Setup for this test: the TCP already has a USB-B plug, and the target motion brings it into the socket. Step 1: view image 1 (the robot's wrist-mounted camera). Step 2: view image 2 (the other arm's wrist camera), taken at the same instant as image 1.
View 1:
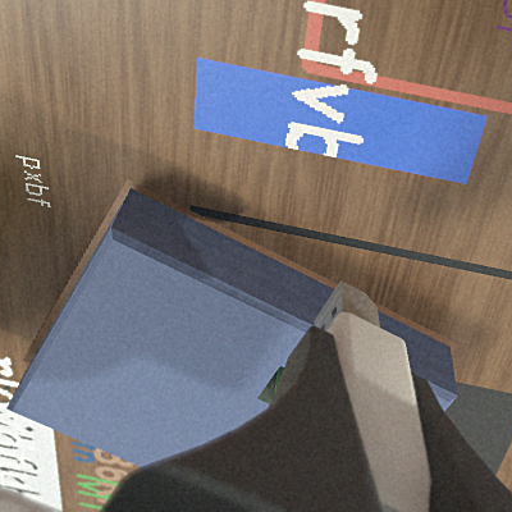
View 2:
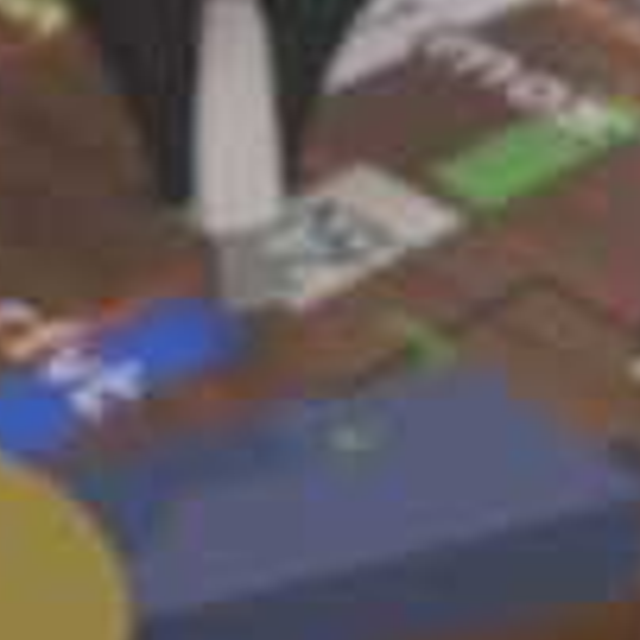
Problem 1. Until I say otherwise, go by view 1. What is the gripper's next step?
Tilt the USB-B plug's tail end 3 degrees left and 6 degrees away from the camera, pivoting on its tip. Shift the USB-B plug 9 mm left and 26 mm away from the camera. Then guide it straight in.
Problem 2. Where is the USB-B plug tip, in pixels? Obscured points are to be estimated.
(347, 309)
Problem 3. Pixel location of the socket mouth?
(287, 391)
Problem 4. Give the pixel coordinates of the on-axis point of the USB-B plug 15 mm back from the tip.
(352, 372)
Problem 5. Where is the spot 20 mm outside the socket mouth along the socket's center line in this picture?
(277, 488)
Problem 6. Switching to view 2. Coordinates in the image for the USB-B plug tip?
(240, 306)
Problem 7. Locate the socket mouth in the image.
(347, 435)
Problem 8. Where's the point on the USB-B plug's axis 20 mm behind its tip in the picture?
(226, 164)
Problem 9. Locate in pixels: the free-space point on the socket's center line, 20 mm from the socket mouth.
(342, 291)
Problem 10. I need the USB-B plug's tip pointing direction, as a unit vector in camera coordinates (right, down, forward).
[0.11, 0.97, 0.21]
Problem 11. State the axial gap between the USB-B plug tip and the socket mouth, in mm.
9
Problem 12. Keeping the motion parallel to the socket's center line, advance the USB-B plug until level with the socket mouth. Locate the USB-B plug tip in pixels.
(243, 368)
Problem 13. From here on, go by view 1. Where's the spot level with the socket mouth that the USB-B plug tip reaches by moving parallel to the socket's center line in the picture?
(348, 272)
